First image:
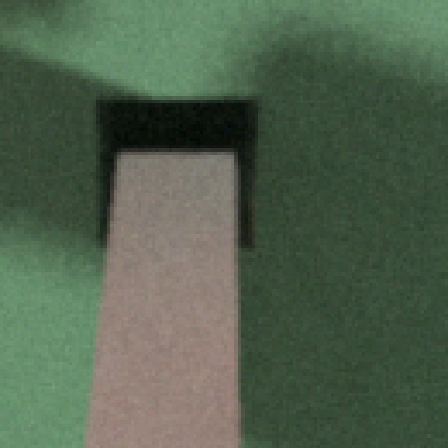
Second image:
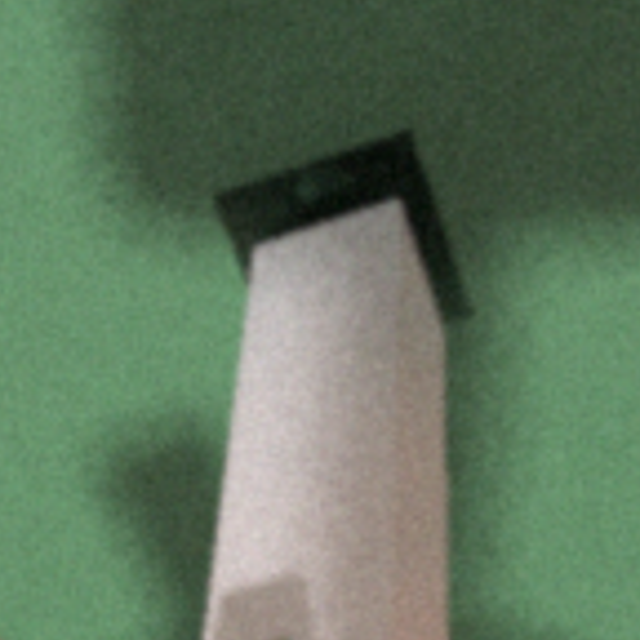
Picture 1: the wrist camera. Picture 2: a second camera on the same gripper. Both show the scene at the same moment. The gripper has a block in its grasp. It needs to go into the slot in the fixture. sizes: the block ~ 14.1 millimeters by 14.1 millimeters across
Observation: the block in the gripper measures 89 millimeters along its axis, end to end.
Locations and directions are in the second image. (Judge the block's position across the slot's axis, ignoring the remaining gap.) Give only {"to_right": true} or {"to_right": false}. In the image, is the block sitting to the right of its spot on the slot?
{"to_right": true}
